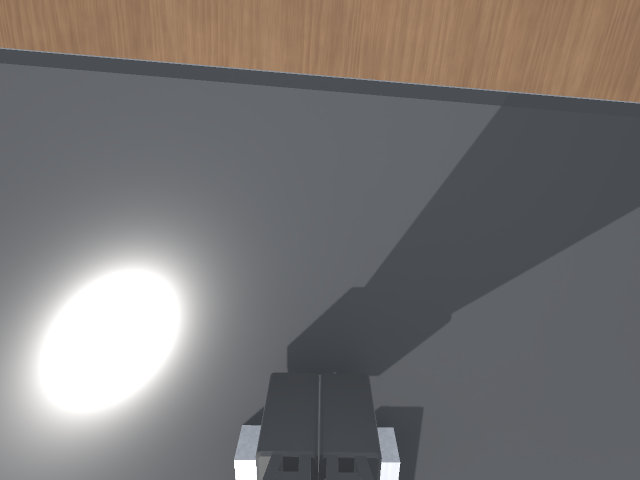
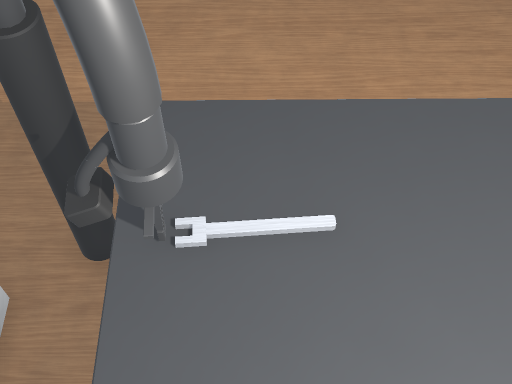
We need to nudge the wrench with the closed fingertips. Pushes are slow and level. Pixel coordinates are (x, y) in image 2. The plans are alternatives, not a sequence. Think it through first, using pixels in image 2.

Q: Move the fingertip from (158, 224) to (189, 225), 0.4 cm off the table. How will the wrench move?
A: Center of mass: (248, 228)
Looking along the push, its line passes 0.1 cm left of the center of mass.
That leaves almost no lever to turn it.
Answer: It slides along with almost no turn.

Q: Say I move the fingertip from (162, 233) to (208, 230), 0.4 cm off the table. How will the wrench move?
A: Center of mass: (248, 228)
The line of the push goes through the center of mass.
That leaves almost no lever to turn it.
Answer: It slides along with almost no turn.
